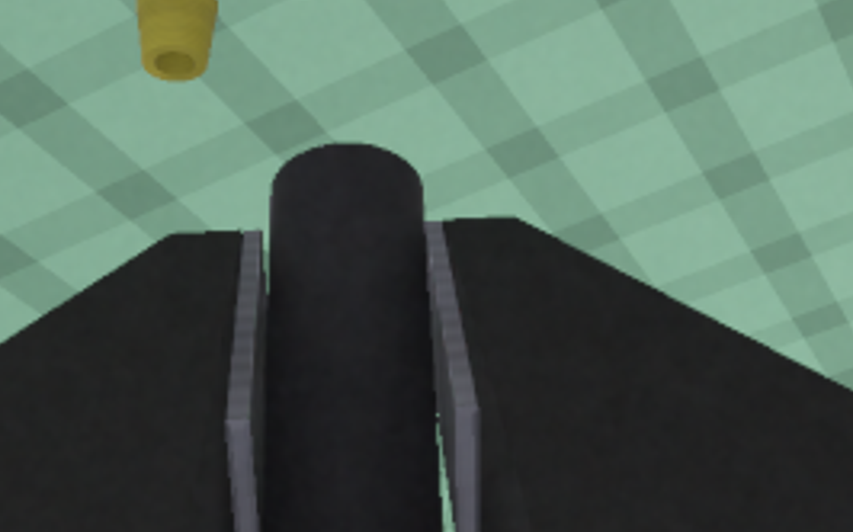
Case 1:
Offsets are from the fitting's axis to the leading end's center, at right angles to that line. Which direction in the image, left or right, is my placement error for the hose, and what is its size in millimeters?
Right, 13.6 mm
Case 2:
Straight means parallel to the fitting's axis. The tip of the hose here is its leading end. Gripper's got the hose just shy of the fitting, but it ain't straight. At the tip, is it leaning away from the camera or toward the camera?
Away
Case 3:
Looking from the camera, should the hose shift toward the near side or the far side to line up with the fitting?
Near side
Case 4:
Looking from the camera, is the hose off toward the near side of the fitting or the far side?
Far side
